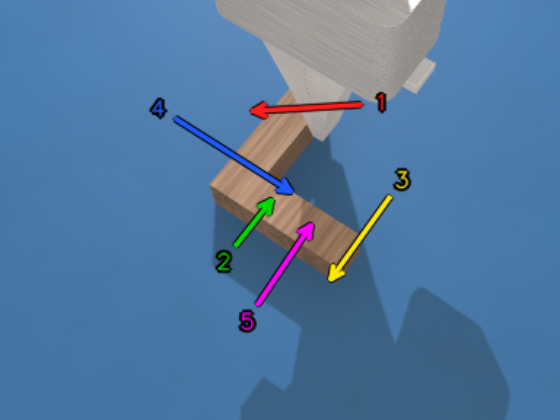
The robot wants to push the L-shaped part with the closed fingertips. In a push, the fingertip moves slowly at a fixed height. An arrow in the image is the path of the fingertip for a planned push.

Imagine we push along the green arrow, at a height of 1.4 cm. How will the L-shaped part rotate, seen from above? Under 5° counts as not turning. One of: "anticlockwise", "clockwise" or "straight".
straight
